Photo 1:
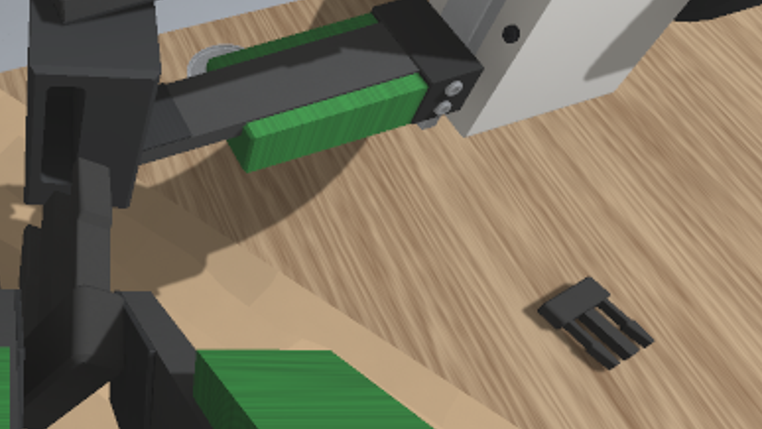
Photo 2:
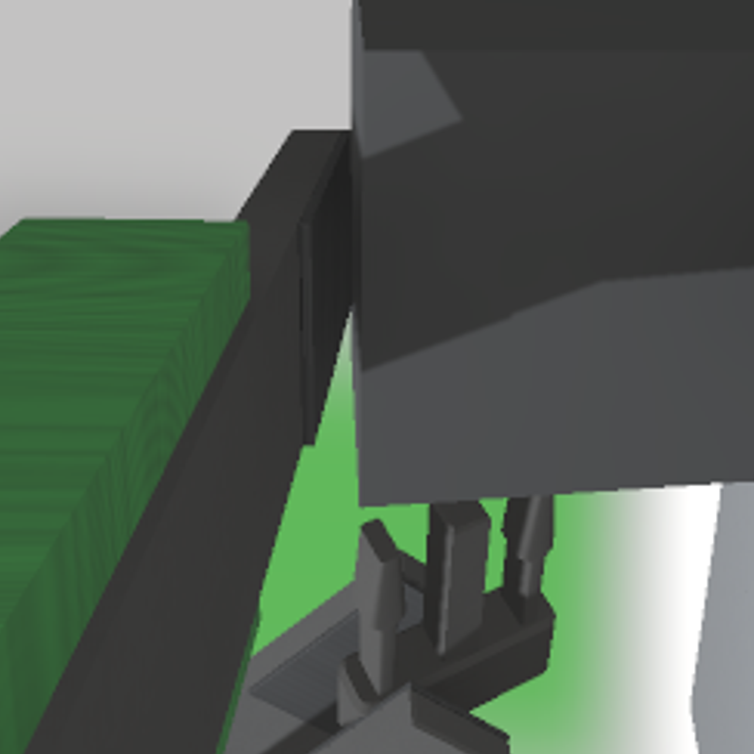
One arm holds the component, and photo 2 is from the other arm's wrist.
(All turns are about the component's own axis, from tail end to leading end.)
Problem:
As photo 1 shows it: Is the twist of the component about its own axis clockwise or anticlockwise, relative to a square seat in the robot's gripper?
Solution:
Clockwise
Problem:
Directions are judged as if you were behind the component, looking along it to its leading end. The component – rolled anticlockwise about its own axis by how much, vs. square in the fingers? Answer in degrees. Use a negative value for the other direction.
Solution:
-21.8
